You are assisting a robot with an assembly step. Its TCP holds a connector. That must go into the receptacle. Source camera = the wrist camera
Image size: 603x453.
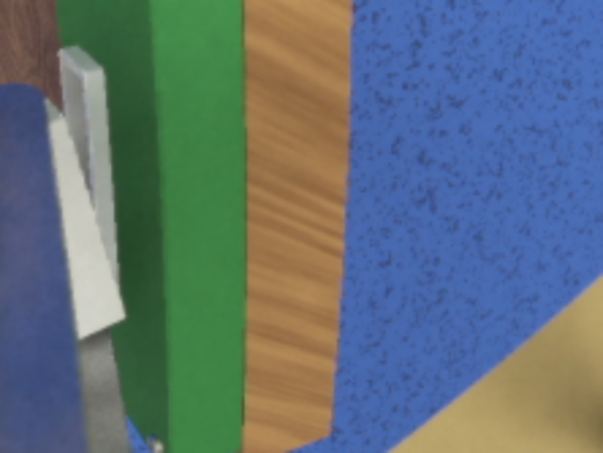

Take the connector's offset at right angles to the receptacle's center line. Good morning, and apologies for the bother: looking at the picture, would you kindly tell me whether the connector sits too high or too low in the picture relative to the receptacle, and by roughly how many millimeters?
Too low, by 5.8 mm
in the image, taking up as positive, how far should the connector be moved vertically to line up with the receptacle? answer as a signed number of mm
+5.8 mm
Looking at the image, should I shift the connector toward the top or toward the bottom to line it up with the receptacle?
Shift it toward the top of the image.
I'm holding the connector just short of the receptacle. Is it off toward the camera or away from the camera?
It's off toward the camera.
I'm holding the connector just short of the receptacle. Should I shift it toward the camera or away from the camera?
I should shift it away from the camera.
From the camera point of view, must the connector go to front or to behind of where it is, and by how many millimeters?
To behind, 11.9 mm
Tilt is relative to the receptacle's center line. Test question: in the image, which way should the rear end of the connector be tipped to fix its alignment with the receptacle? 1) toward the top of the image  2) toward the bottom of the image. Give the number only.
1
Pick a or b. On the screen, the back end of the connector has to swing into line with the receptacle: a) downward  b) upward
b
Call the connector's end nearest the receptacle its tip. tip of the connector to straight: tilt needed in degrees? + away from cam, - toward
+5.1°
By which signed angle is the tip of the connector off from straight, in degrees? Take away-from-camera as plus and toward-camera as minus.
-5.1°
